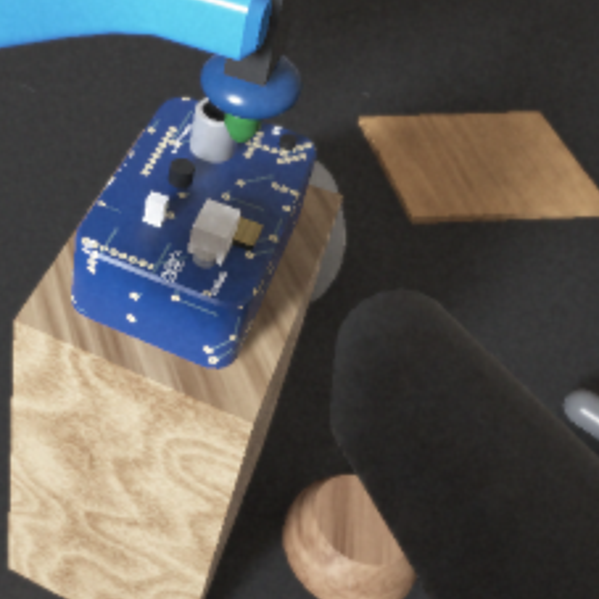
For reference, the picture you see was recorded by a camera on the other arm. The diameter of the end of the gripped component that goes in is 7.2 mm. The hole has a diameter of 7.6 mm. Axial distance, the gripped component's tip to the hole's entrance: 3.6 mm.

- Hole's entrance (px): (219, 110)
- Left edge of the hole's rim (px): (202, 106)
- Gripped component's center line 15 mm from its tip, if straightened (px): (253, 76)
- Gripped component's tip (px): (240, 135)
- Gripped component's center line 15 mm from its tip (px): (251, 78)
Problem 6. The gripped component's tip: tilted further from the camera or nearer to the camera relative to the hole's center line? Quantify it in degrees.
3° further
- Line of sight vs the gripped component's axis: 48°
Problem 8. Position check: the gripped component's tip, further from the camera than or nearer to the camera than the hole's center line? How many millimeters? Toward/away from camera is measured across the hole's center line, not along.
11 mm nearer
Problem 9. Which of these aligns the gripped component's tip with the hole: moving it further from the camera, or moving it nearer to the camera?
Further
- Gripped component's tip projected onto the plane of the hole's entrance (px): (237, 149)
